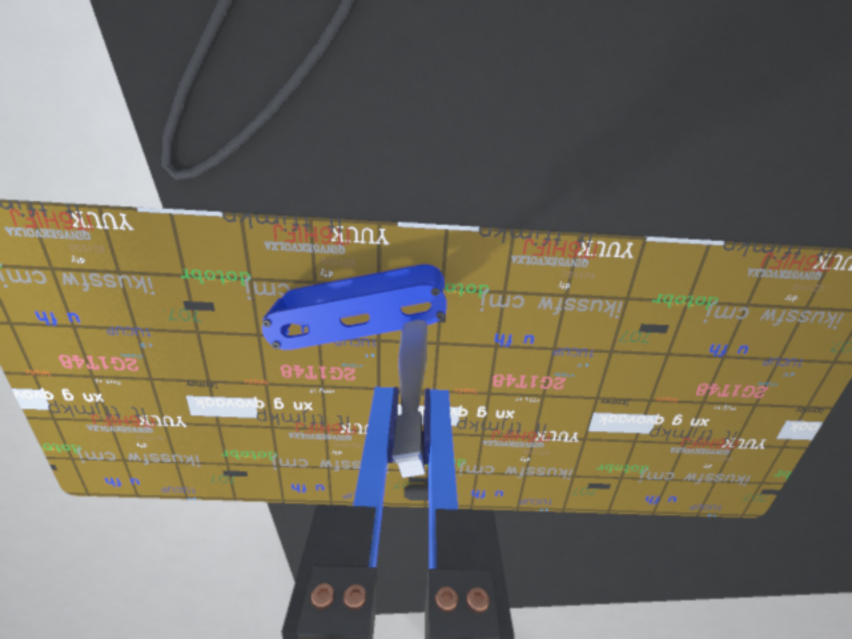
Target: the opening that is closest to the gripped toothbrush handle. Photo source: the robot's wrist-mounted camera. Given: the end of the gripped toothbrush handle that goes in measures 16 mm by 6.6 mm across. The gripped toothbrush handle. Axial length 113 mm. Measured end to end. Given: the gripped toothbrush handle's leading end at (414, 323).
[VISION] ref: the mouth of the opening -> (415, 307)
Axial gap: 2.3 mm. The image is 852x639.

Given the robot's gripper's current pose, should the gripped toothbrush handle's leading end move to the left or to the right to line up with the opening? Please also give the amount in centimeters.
0.0 cm
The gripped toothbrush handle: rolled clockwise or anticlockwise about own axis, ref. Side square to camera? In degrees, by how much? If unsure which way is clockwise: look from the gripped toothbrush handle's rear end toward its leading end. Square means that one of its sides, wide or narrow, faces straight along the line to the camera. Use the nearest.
15° anticlockwise
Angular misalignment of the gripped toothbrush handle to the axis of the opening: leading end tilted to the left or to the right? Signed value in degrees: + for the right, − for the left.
0
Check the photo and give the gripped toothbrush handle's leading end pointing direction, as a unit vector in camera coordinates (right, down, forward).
[-0.01, -0.45, 0.89]
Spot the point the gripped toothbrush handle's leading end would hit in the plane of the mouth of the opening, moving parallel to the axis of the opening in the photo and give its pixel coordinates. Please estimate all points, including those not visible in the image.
(414, 321)
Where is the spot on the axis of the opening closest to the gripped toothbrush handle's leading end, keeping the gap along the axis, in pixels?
(415, 309)
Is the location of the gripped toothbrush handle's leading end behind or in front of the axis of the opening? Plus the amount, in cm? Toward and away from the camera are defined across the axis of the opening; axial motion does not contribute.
1.0 cm behind
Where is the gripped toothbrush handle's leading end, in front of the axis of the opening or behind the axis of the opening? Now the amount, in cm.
1.0 cm behind
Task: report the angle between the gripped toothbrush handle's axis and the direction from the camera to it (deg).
28
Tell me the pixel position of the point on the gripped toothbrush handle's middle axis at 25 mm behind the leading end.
(413, 343)
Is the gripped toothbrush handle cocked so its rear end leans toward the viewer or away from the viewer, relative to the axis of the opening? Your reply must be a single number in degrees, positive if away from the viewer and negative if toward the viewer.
0
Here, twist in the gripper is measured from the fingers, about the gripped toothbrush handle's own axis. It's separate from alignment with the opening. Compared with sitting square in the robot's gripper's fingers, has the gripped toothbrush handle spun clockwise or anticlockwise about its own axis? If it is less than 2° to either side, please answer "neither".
Anticlockwise
